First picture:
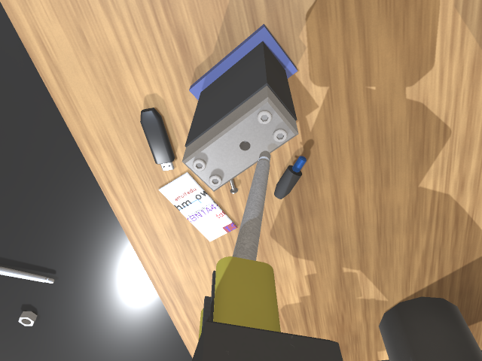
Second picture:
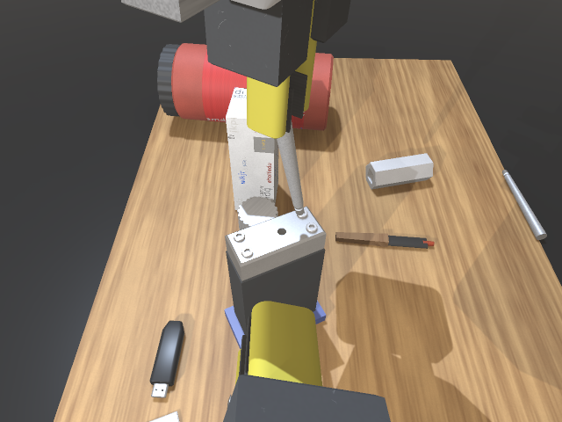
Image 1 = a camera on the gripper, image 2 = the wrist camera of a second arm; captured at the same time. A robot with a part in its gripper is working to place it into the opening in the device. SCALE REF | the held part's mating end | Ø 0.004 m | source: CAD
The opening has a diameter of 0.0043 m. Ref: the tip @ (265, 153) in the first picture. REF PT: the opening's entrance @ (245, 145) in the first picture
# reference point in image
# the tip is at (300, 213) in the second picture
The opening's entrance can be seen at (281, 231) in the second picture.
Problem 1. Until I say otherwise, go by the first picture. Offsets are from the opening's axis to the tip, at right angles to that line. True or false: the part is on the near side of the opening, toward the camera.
True

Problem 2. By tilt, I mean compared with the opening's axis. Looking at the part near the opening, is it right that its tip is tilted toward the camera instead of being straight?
Yes

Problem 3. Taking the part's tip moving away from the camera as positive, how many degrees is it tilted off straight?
-5.8°

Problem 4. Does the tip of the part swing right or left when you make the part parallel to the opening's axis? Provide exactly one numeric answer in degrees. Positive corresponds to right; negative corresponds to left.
-8.7

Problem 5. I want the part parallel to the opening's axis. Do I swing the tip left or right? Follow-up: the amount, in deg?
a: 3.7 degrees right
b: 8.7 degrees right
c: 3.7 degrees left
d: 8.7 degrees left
d

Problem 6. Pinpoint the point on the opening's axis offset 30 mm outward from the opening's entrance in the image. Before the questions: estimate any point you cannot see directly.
(243, 190)

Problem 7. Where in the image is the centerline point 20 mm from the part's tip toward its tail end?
(258, 189)

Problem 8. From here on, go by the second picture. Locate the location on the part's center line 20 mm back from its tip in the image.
(294, 185)

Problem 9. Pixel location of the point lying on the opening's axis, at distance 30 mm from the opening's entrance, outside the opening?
(283, 187)

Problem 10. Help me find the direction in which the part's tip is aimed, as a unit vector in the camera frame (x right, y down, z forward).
[0.15, 0.59, 0.79]

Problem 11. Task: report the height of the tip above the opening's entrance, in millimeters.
12

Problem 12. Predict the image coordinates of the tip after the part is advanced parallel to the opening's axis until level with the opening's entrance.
(298, 229)

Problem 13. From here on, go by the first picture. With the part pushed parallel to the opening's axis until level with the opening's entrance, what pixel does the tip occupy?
(264, 138)

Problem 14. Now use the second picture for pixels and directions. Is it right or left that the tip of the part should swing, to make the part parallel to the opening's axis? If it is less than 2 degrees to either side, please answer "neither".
Left

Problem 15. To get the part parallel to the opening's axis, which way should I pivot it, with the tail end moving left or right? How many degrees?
9.5 degrees right
